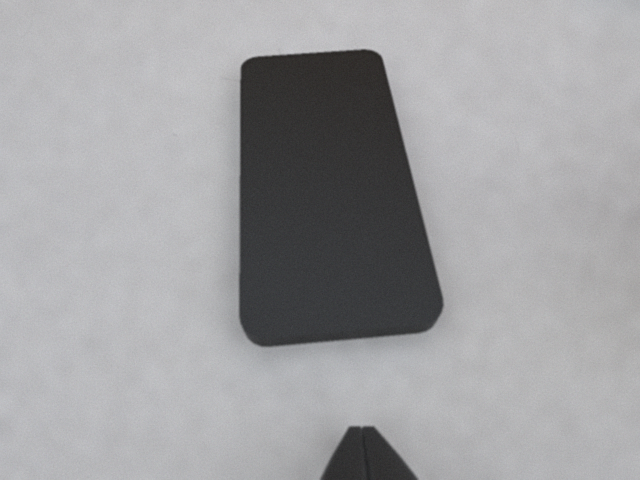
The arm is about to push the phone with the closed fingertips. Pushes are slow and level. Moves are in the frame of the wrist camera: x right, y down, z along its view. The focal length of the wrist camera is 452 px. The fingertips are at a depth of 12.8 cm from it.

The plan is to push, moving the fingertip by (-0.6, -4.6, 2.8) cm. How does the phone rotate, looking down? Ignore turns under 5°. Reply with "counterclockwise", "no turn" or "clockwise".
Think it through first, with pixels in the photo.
The push goes from (361, 442) to (337, 272).
In the photo, it goes mostly up.
The center of mass is at (324, 170).
The push's line passes through the center of mass.
Pushing up, through the center of mass, slides it with almost no turn.
Answer: no turn
